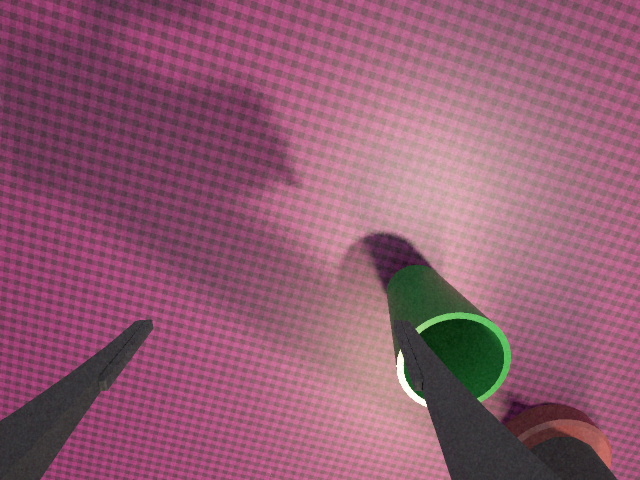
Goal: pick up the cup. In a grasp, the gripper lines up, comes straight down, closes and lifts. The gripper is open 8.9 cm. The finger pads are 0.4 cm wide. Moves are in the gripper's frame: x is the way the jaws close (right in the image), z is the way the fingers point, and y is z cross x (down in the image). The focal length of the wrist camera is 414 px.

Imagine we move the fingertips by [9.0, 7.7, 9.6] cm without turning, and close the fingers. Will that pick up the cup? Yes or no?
No

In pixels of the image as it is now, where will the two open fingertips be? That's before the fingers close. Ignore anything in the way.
[362, 356] and [498, 356]
